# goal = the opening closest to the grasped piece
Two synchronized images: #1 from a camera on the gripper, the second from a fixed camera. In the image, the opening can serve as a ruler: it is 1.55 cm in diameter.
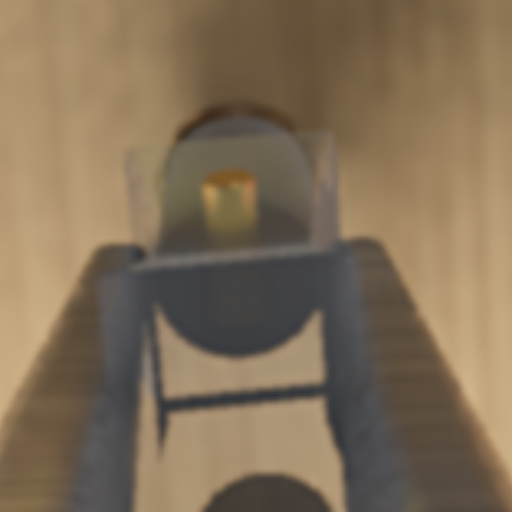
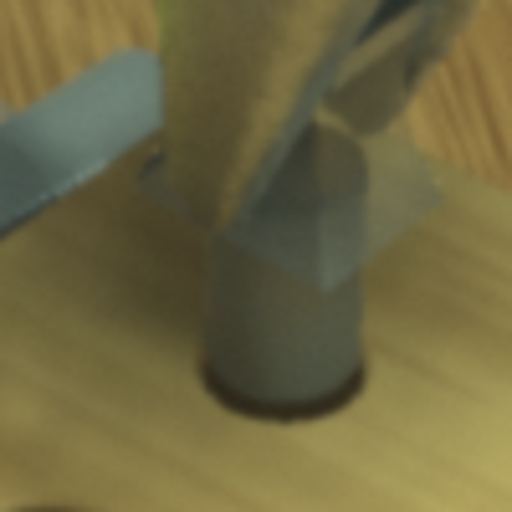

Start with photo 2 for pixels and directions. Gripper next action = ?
It's lined up and straight, so push it straight in.
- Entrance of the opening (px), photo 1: [238, 180]
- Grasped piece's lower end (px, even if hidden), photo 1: [238, 184]
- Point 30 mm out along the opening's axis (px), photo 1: [240, 307]
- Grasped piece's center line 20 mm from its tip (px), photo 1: [239, 265]
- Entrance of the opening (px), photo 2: [283, 365]
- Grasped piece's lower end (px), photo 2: [283, 354]
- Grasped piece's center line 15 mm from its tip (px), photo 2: [286, 233]
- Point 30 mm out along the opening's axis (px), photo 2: [290, 119]
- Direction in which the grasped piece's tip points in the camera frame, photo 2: [-0.03, 0.80, 0.60]
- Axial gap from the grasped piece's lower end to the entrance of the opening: 1 mm
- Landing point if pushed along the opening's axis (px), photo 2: [282, 365]
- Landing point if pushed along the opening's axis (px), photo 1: [238, 180]
